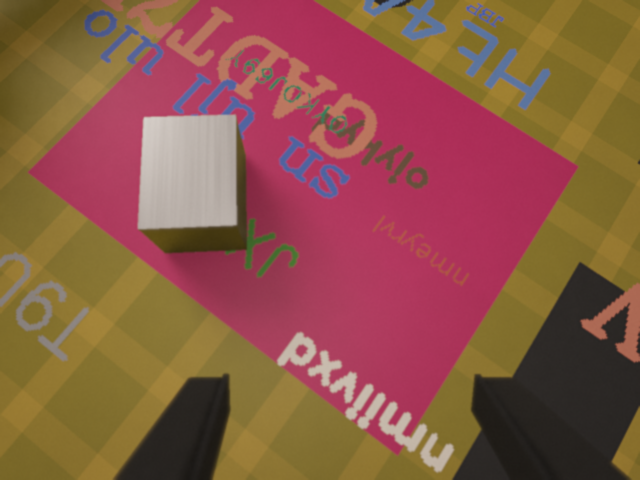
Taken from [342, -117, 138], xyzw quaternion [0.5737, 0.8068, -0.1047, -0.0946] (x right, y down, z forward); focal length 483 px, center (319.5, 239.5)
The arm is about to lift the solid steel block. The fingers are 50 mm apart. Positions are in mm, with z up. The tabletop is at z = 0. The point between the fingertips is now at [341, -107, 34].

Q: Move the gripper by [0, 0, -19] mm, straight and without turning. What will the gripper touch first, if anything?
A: Nothing
